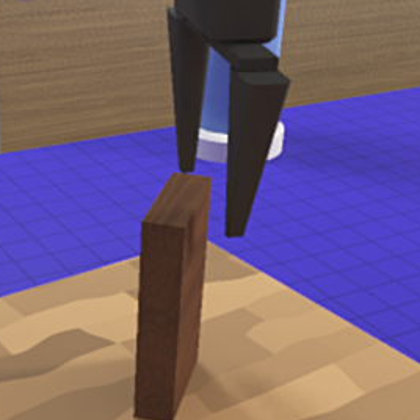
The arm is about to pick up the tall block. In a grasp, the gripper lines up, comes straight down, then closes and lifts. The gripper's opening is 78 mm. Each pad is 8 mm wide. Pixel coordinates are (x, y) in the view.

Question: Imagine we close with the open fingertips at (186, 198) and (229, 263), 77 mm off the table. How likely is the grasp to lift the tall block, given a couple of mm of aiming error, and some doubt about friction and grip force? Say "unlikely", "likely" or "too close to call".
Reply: unlikely
